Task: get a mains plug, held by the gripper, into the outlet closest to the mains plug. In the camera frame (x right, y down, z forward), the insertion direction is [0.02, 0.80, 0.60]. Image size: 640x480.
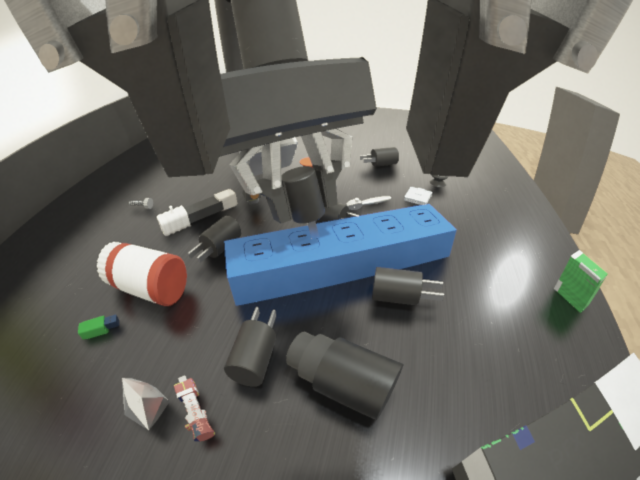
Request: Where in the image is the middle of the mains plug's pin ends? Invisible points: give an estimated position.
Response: (314, 233)
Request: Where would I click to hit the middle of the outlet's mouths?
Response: (304, 240)
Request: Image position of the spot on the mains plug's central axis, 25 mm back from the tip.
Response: (306, 207)
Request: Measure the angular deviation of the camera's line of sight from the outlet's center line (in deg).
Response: 53°
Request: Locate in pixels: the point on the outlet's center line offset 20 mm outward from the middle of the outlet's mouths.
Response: (302, 219)
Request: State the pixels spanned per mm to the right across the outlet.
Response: 1.2
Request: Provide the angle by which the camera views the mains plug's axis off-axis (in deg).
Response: 56°
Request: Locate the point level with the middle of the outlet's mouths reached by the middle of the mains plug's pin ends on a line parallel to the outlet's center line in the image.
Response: (314, 238)
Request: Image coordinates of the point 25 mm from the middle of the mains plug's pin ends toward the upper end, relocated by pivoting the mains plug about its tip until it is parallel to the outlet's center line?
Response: (313, 207)
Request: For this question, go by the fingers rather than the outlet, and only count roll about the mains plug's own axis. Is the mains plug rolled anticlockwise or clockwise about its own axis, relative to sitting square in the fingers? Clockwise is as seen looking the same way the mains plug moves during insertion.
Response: clockwise
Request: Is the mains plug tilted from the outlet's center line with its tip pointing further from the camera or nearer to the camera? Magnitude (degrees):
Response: nearer, 2°
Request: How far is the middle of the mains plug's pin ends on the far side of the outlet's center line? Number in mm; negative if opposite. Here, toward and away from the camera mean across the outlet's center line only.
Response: +1.1
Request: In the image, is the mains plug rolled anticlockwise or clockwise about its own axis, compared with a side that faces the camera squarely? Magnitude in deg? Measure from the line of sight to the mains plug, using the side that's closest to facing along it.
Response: anticlockwise, 2°
